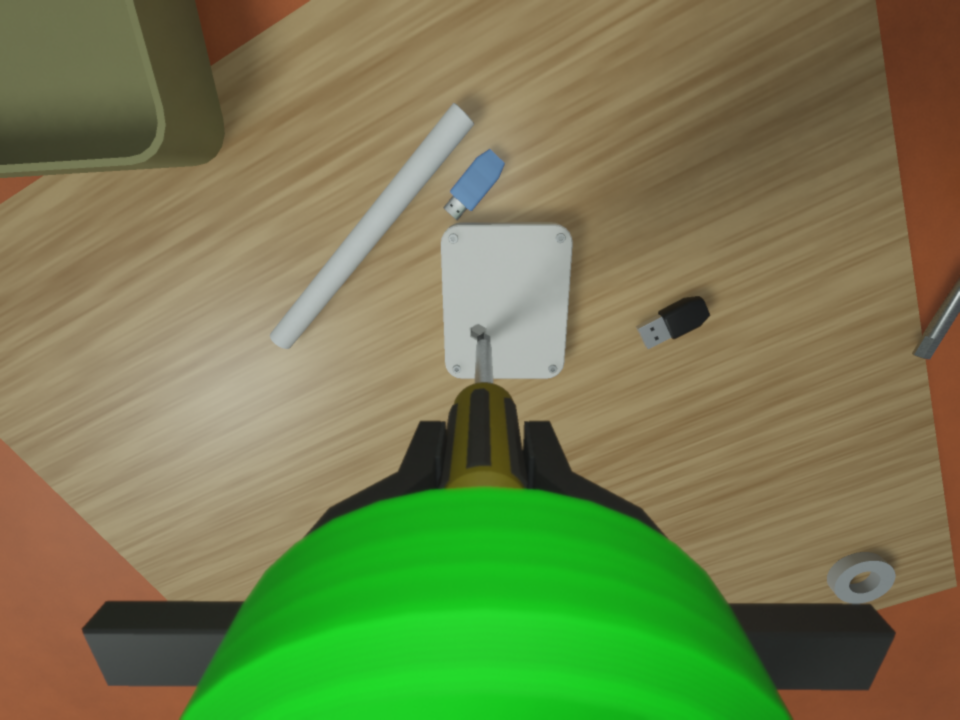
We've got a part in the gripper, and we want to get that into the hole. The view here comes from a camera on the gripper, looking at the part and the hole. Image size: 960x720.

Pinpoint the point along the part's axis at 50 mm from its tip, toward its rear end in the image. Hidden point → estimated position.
(483, 384)

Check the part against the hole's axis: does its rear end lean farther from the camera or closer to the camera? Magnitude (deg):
closer, 1°

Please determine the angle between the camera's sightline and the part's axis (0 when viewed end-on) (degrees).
19°

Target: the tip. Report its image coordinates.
(483, 339)

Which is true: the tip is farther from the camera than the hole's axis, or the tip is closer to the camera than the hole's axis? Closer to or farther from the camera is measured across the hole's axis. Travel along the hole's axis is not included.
farther

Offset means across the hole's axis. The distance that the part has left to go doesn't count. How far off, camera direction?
3 mm too far from the camera.

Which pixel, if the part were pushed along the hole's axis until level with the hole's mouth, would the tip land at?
(483, 338)

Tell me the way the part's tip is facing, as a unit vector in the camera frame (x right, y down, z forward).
[0.01, -0.36, 0.93]

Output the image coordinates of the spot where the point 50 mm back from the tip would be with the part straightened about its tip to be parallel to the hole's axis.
(483, 386)

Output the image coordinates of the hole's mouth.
(478, 332)

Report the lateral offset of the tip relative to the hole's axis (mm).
4 mm
